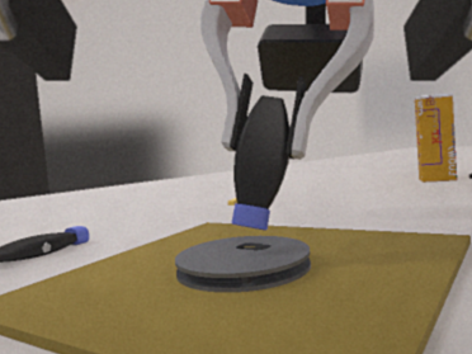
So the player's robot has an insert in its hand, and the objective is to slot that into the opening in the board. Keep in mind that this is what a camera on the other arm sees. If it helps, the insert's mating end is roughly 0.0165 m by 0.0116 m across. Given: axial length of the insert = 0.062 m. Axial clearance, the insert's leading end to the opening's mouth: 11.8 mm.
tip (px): (249, 226)
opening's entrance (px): (253, 246)
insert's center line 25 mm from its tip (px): (258, 173)
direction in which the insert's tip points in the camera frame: [-0.18, 0.97, -0.19]
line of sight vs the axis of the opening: 76 deg
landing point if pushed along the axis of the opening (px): (251, 252)
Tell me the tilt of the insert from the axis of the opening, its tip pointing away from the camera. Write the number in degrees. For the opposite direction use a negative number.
-15
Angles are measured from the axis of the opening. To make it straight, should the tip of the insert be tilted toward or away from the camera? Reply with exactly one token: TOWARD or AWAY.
AWAY
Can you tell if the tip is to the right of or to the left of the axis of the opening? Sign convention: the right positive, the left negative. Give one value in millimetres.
-1.3
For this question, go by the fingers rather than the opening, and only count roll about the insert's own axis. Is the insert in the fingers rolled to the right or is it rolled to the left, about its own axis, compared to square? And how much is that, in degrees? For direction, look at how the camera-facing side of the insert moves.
10 deg right
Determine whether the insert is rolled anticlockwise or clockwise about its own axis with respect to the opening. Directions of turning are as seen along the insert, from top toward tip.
anticlockwise
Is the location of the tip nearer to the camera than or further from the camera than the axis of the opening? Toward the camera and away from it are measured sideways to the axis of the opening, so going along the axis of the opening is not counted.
nearer
